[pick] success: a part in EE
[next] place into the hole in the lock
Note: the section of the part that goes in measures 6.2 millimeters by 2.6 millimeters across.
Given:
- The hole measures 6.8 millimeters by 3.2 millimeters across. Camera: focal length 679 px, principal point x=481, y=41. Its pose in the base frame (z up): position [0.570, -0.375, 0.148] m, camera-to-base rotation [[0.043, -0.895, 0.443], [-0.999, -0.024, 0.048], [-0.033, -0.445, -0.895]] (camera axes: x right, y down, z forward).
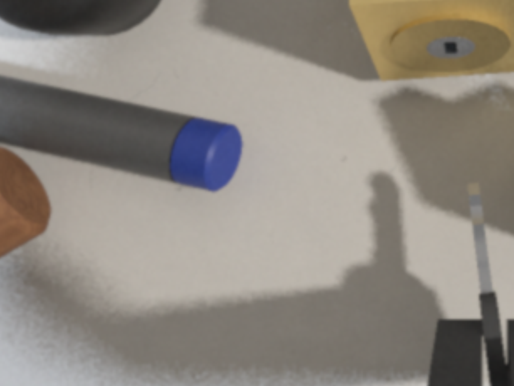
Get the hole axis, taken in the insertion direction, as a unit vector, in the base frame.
[0.99, 0.10, 0.00]
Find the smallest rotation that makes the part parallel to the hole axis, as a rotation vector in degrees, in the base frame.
[0, 0, -4]
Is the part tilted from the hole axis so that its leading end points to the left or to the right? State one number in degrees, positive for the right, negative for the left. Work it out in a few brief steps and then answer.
Leading end at x=473, y=184
30 mm back along its center line: x=490, y=320
If it were straight, that would be at x=480, y=321
The difference has a component of 10.0 px to the right
At about 4.63 px/mm, that's 10.0 / 4.63 = 2.2 mm
Its tail end leans asin(2.2 / 30) = 4° that way, so its leading end points to the left
So: -4
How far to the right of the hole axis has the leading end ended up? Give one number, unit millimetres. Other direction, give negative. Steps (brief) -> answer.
Leading end at x=473, y=184, hole at x=450, y=47
Gap along the axis ≈ 34.1 mm
Pushed straight in, it lands at x=465, y=53
Its miss has a component of 14.9 px to the right
Scale that way ≈ 3.92 px/mm
Offset = 14.9 / 3.92 = 3.8 mm
So: 3.8
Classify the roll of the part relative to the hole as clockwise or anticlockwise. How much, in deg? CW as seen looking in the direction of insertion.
Hard to tell from this view: probably between 19° clockwise and 11° anticlockwise. I'd look again from closer, or from another side.
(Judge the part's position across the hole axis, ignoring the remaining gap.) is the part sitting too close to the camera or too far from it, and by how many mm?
too far from the camera, 4.0 mm
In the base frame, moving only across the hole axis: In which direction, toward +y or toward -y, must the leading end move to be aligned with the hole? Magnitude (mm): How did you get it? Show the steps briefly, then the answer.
Move to the right ≈ -3.8 mm, along [0.10, -0.99, -0.04]
Move away from the viewer ≈ -4.0 mm, along [0.00, 0.04, -1.00]
y: -3.8 × -0.99 + -4.0 × 0.04 = 3.6 mm
So: +y, 3.6 mm
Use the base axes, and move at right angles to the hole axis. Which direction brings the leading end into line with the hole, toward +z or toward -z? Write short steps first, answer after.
Move to the right ≈ -3.8 mm, along [0.10, -0.99, -0.04]
Move away from the viewer ≈ -4.0 mm, along [0.00, 0.04, -1.00]
z: -3.8 × -0.04 + -4.0 × -1.0 = 4.2 mm
So: +z
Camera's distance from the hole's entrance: 17.1 cm
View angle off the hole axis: 64°
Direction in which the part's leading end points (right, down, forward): [-0.13, -0.89, 0.44]
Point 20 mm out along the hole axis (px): x=454, y=122
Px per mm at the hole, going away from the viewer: 1.7
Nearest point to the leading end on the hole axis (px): x=456, y=180
